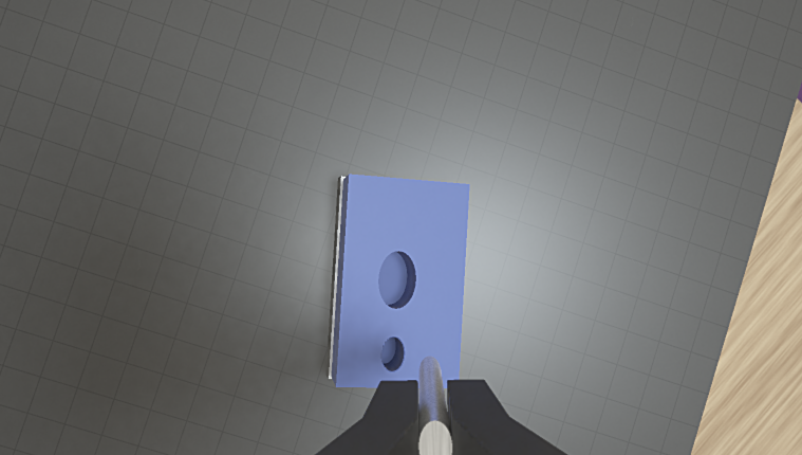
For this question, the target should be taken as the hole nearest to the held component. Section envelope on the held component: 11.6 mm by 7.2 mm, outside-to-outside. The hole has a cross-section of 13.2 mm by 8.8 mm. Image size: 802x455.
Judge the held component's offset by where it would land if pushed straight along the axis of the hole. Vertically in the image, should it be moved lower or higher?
Lower

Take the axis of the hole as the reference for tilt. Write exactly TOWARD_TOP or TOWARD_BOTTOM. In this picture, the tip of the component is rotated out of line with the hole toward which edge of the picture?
TOWARD_TOP

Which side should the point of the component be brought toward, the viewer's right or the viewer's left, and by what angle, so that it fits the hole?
The viewer's left, 14°

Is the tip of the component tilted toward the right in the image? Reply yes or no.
yes

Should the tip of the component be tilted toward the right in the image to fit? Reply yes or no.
no

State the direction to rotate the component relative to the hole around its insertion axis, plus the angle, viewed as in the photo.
clockwise, 5°

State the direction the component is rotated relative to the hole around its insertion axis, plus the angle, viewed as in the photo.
counterclockwise, 5°

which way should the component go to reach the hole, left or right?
left
